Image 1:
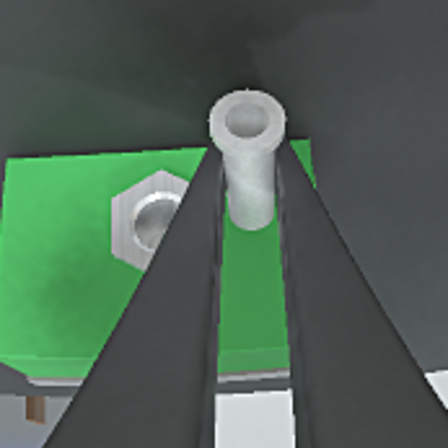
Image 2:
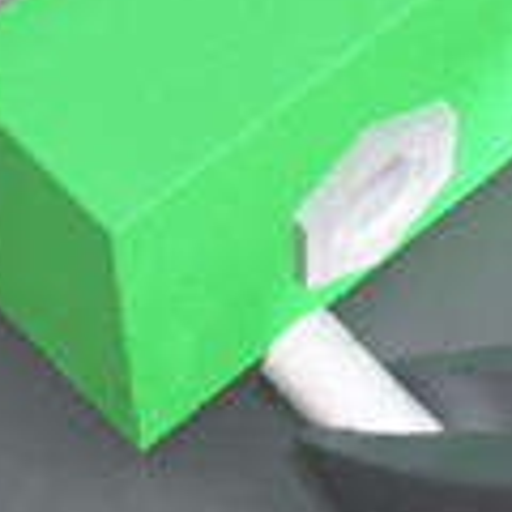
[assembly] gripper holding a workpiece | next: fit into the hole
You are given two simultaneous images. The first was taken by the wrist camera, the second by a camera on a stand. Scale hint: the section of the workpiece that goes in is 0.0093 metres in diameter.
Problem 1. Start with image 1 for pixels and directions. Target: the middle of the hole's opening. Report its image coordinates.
(162, 222)
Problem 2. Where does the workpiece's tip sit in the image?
(251, 209)
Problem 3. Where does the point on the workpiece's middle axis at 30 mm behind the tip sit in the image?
(247, 124)
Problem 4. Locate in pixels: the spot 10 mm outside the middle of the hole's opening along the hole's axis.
(156, 205)
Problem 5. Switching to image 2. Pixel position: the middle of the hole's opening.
(381, 201)
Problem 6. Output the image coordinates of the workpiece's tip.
(293, 341)
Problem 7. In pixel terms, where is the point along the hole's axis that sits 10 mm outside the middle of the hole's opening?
(445, 260)
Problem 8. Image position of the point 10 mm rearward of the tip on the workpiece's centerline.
(359, 407)
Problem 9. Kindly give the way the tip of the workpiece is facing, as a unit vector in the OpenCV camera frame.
[-0.68, -0.69, 0.25]
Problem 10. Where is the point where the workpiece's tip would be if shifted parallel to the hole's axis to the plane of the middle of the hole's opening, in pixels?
(250, 299)
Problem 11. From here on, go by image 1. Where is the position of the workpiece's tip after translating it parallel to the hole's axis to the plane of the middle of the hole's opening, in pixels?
(252, 221)
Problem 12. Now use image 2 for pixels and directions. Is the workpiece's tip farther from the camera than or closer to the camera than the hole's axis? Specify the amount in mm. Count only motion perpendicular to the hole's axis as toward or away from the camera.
closer, 8.1 mm
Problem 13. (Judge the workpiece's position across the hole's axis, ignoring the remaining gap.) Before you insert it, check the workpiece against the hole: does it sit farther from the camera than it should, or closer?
Closer
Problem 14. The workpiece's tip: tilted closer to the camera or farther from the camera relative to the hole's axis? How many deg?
closer, 6 degrees
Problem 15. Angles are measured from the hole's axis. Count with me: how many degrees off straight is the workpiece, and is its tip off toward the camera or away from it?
6 degrees, toward the camera.
